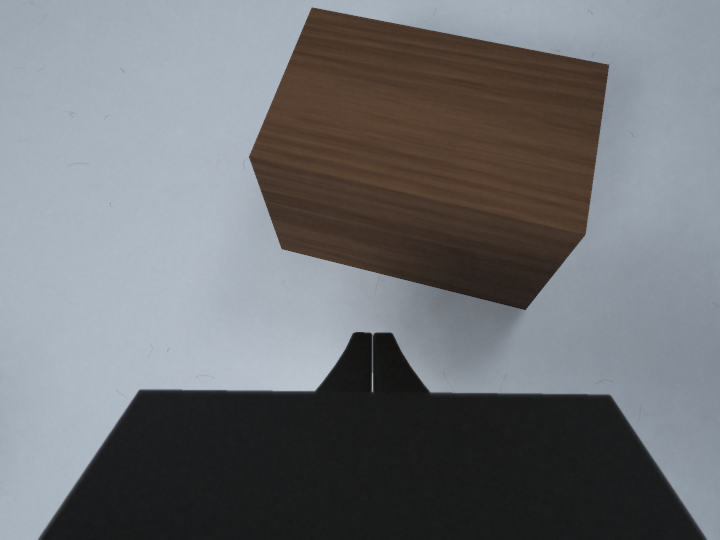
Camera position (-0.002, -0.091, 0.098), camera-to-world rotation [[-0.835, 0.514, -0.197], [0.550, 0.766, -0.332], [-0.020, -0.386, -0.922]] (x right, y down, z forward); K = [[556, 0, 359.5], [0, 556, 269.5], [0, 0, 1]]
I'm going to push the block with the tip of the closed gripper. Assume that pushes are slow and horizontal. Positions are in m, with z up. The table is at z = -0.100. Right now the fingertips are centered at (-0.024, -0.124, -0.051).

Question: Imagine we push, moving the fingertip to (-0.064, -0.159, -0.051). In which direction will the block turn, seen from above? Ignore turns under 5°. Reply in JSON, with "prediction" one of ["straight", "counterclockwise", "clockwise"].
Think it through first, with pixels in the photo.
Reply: The push goes from (372, 344) to (416, 181).
In the photo, it goes mostly up.
The center of mass is at (425, 168). Projected to the push's height, it's at (430, 137).
The push's line passes through the center of mass.
Pushing up, through the center of mass, slides it with almost no turn.
Answer: {"prediction": "straight"}
